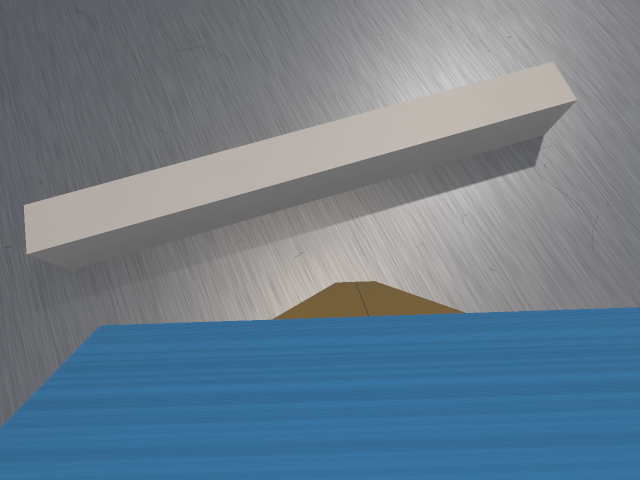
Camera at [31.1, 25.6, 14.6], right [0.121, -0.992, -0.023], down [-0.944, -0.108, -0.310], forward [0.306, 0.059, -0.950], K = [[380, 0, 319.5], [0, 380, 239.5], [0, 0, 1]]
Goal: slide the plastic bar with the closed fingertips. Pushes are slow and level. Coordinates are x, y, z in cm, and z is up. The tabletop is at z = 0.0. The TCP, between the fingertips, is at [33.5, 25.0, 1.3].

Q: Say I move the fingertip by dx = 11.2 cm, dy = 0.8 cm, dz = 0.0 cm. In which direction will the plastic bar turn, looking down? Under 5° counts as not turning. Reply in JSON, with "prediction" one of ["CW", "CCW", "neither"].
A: {"prediction": "CCW"}
